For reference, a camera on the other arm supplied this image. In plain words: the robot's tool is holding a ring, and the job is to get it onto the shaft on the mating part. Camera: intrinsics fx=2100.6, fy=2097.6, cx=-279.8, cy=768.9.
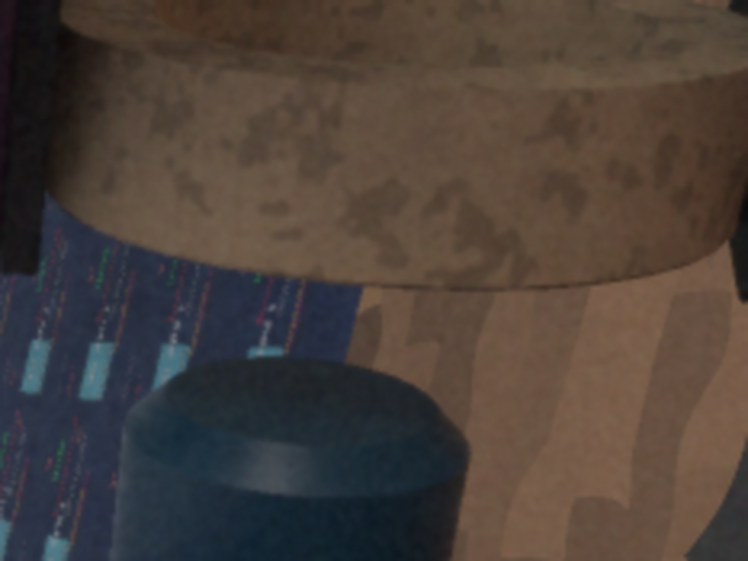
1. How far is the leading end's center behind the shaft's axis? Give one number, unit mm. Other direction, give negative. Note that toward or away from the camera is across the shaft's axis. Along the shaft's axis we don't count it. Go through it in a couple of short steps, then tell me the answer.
Leading end at (375, 195), shaft at (299, 398)
Gap along the axis ≈ 9.0 mm
Pushed straight on, it lands at (351, 352)
Its miss has a component of 51.2 px away from the viewer
Scale that way ≈ 5.65 px/mm
Offset = 51.2 / 5.65 = 9.1 mm
Answer: +9.1

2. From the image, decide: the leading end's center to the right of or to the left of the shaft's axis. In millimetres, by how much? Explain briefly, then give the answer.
Leading end at (375, 195), shaft at (299, 398)
Gap along the axis ≈ 9.0 mm
Pushed straight on, it lands at (351, 352)
Its miss has a component of 44.9 px to the right
Scale that way ≈ 18.39 px/mm
Offset = 44.9 / 18.39 = 2.4 mm
Answer: right, 2.4 mm
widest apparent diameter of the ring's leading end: 693 px
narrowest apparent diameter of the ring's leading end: 164 px
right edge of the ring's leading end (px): (732, 220)
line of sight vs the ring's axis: 76 deg
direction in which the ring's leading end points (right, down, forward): [0.00, 0.87, 0.49]
